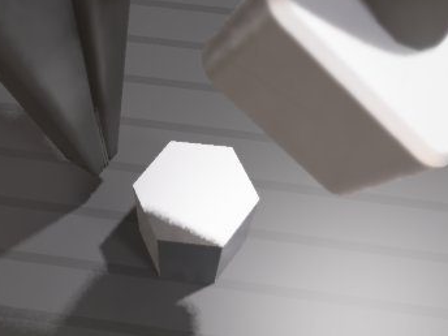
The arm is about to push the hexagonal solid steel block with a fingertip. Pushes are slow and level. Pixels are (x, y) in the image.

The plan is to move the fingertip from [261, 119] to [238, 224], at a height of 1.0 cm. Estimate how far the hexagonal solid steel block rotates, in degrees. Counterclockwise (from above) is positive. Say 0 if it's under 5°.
-31
